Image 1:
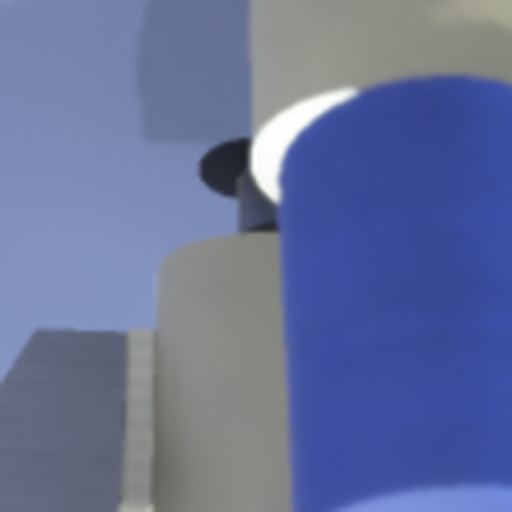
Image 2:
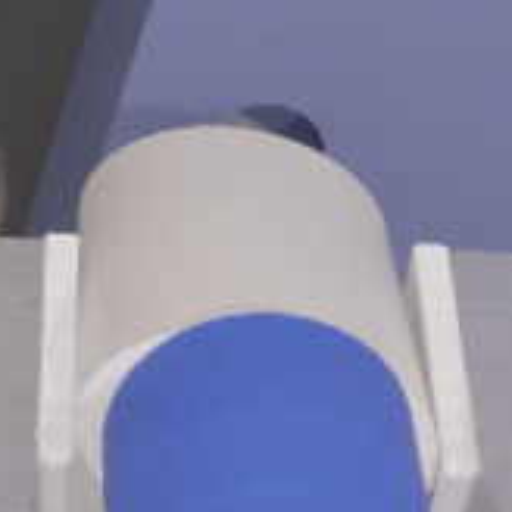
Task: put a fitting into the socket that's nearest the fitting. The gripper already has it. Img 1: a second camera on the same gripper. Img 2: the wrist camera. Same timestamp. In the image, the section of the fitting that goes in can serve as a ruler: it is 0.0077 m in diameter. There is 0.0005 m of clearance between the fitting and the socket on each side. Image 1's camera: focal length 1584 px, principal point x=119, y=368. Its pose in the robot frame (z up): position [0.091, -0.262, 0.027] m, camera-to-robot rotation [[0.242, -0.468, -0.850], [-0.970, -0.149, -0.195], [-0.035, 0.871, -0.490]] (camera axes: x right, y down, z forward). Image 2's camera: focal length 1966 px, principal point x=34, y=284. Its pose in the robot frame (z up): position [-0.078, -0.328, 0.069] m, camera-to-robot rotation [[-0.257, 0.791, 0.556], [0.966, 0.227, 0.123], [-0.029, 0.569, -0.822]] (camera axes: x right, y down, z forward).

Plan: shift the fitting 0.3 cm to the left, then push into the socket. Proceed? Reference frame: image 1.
No. Tilt the fitting's tail end 2.6 degrees toward the viewer, pivoting on its tip. Then make that move, and slide it straight in.
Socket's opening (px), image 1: x=249, y=169
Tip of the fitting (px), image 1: x=283, y=174
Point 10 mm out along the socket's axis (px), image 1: x=250, y=269
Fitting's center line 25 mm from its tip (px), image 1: x=287, y=446
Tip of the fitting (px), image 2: x=225, y=156
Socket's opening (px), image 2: x=264, y=156
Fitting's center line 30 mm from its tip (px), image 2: x=252, y=398
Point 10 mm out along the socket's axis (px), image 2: x=274, y=233
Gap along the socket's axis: 0.0 cm
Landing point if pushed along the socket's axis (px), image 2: x=225, y=153
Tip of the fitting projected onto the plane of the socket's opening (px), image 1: x=283, y=171
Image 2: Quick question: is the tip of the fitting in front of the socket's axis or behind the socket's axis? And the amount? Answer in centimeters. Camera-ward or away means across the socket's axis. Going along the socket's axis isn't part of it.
In front, 0.1 cm
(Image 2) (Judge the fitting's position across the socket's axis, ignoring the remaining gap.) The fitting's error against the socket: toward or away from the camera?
Toward
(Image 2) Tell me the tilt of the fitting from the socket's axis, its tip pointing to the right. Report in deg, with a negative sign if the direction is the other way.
-0.4
